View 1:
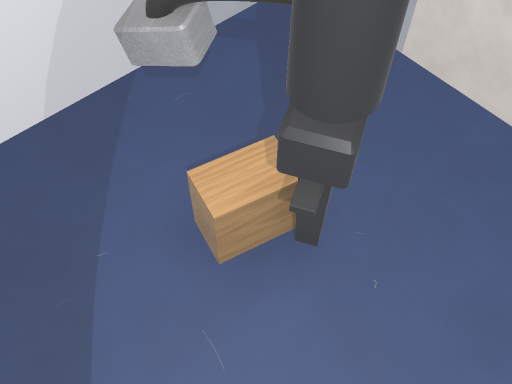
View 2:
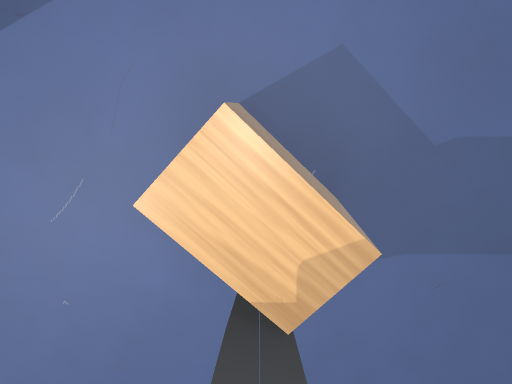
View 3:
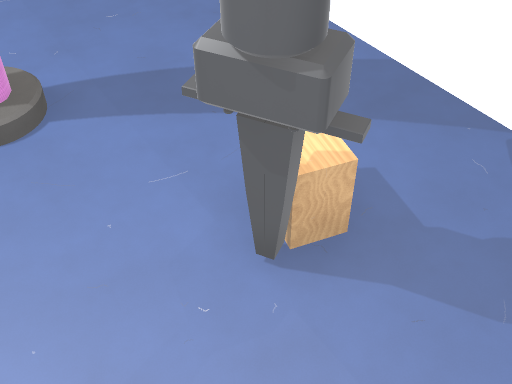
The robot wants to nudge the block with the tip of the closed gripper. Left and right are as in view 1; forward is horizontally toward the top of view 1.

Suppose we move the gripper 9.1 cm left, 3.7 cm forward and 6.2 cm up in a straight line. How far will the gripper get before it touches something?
About 0.1 cm
